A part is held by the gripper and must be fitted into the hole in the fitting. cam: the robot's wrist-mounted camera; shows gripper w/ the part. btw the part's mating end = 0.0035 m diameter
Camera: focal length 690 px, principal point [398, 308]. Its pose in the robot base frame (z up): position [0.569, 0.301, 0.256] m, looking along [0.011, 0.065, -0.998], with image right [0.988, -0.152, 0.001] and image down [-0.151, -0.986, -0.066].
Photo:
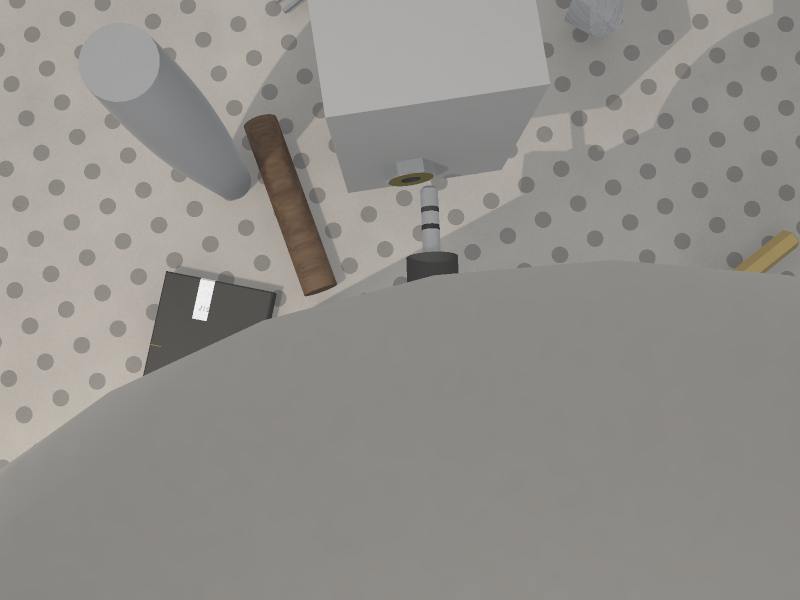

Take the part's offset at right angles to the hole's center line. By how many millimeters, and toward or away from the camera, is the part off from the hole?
2.9 mm away from the camera.

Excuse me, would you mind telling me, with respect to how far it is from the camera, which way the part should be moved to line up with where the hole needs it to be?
Nearer the camera

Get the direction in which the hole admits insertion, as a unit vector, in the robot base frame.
[0.00, 1.00, 0.00]

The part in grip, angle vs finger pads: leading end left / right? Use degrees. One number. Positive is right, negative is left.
-2.2

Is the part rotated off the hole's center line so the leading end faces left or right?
Right

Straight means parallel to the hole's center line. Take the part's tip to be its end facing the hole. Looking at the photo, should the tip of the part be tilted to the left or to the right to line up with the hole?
To the left.

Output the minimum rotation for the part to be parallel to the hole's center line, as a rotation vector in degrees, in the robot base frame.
[4, 0, 7]

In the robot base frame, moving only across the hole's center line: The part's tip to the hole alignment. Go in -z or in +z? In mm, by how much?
+z, 2.7 mm

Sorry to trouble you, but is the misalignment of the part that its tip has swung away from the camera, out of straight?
Yes

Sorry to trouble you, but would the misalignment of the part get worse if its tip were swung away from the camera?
Yes

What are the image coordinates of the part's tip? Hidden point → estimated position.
[428, 187]

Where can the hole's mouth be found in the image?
[411, 179]

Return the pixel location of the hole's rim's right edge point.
[421, 177]

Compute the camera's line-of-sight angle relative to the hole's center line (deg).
76.0°

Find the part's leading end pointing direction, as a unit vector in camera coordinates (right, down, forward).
[-0.04, -0.99, 0.13]

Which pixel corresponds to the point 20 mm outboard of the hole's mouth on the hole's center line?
[427, 281]

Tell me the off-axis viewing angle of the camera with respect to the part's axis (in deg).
72.5°

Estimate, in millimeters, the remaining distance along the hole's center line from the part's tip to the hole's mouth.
1.4 mm

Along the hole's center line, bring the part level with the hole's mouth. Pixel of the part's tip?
[427, 180]

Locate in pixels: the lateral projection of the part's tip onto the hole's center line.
[412, 186]

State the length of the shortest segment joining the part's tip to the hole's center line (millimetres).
4.3 mm
